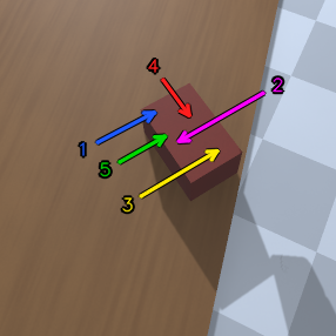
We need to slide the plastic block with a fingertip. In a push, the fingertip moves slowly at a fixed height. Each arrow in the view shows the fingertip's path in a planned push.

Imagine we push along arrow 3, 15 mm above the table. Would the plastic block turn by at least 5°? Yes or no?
Yes

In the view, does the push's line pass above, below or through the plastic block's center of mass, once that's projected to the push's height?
Below it

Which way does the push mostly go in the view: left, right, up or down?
right
